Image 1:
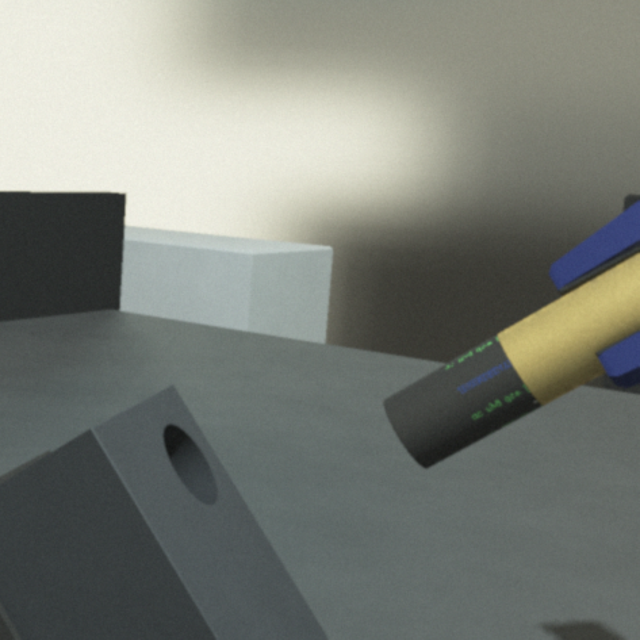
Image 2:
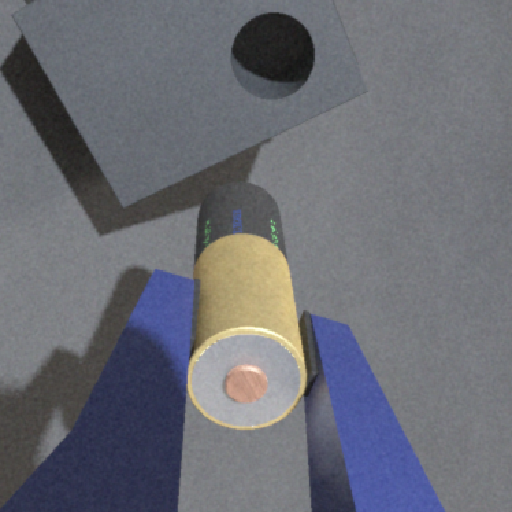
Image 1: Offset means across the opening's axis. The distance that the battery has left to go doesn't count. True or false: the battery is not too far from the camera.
False
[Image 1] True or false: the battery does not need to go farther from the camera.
True
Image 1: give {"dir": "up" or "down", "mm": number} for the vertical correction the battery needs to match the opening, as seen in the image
{"dir": "up", "mm": 17.7}
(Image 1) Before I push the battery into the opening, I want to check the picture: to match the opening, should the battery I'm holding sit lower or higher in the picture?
higher
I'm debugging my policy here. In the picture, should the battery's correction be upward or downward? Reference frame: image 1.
Upward
